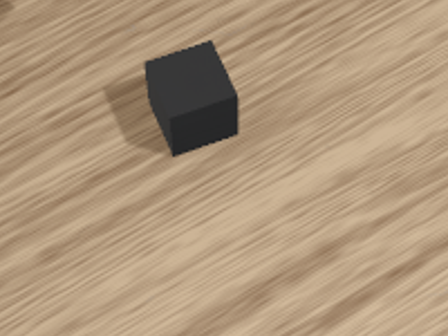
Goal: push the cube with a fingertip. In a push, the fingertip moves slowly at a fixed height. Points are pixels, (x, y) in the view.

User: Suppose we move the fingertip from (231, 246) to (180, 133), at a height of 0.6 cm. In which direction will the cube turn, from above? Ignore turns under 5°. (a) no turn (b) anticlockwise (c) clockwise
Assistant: c
